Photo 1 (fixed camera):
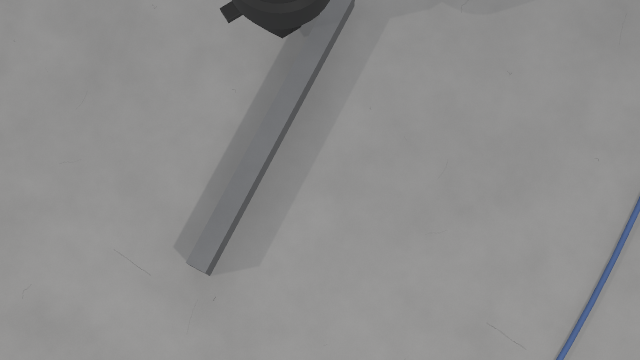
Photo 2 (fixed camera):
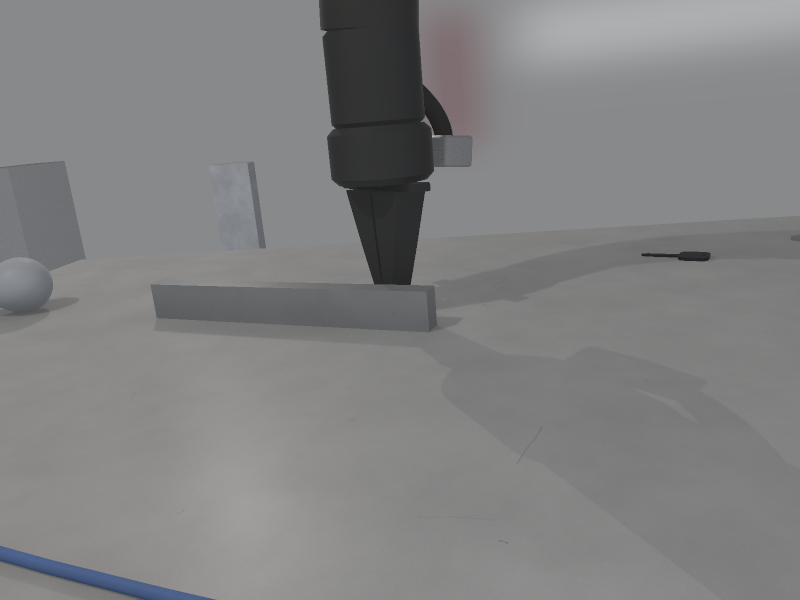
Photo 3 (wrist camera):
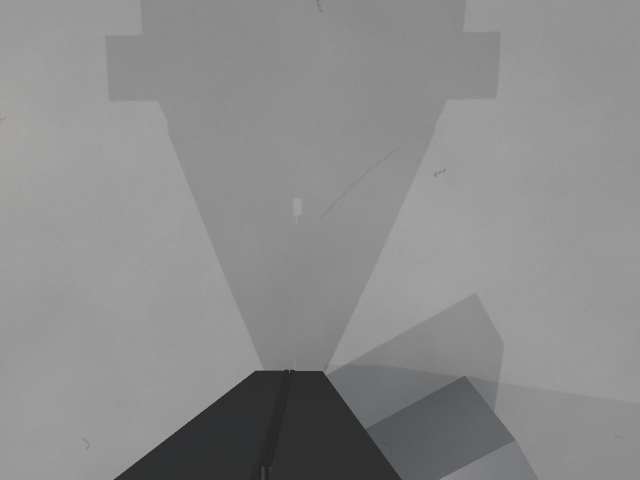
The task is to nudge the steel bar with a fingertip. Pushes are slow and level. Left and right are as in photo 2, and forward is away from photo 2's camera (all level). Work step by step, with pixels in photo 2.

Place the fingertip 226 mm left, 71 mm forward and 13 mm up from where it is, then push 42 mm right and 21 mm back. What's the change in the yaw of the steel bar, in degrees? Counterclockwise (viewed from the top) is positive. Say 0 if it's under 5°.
Center of mass: (283, 303)
Path: (139, 283) to (178, 285)
The line of the push goes through the center of mass.
That leaves almost no lever to turn it.
Answer: 0
